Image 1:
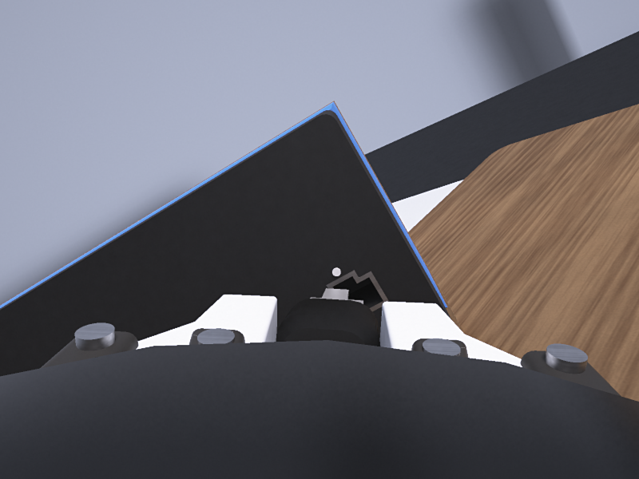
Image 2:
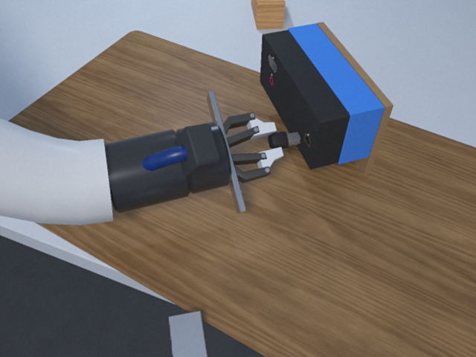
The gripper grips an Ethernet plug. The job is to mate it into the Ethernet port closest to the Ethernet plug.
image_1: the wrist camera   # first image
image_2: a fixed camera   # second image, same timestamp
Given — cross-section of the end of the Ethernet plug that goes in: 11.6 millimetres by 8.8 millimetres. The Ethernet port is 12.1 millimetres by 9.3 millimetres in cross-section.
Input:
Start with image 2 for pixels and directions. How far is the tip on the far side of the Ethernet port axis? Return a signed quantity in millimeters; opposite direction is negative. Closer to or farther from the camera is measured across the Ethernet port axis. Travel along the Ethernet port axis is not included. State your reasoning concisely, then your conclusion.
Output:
Image 2: tip at [297, 138], Ethernet port at [307, 140]
Image 1: tip at [336, 313], Ethernet port at [354, 300]
Let g be the gap along the axis, d the offset away from image 2's camera, and s the offset downward in image 2
s ≈ -4.5 mm
In image 2 it looks 9.4 mm out along the axis: 0.93 g + 0.36 d = 9.4
In image 1 it looks 2.5 mm out along the axis: 0.4 g + 0.88 d + 0.27 s = 2.5
Solving: g = 10.3 mm, d = -0.5 mm
Answer: -0.5

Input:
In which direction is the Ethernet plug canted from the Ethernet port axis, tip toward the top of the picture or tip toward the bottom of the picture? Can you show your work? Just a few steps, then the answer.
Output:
Tip at [297, 138]
30 mm back along its center line: [272, 141]
If it were straight, that would be at [271, 144]
The difference has a component of 2.8 px toward the top of the picture
At about 0.97 px/mm, that's 2.8 / 0.97 = 2.9 mm
Its rear end leans asin(2.9 / 30) = 6° that way, so its tip points toward the bottom of the picture
Answer: Down

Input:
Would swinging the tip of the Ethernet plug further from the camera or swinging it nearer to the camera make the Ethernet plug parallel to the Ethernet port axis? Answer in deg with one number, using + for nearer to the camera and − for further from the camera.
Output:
11

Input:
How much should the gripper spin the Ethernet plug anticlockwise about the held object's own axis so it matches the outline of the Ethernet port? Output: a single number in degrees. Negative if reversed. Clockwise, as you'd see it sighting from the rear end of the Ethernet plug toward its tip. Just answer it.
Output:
32
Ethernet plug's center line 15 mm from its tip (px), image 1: [331, 330]
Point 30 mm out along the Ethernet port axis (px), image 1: [359, 366]
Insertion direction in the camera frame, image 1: [0.04, -0.28, 0.96]
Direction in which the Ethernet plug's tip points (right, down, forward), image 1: [0.09, -0.07, 0.99]
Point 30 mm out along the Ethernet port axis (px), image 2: [281, 146]
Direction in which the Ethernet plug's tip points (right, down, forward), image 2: [0.91, -0.13, 0.39]
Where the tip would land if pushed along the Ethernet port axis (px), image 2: [306, 136]
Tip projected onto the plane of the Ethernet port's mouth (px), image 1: [336, 295]

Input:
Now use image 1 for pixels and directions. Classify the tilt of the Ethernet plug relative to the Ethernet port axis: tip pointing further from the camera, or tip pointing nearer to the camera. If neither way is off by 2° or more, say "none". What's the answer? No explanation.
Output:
Further

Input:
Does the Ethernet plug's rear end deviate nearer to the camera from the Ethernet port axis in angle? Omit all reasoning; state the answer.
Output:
Yes
